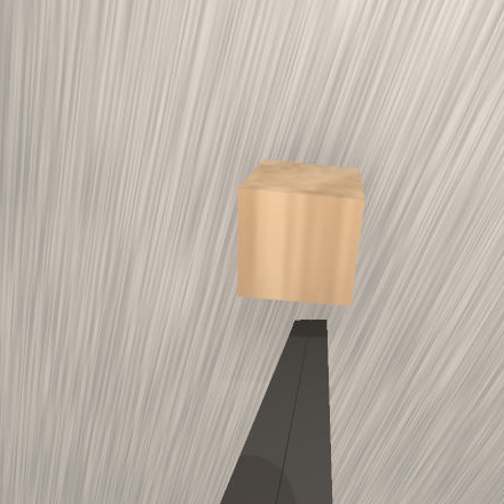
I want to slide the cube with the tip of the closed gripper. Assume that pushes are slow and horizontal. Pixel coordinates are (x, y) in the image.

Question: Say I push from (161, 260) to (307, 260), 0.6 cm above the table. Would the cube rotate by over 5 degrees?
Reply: Yes
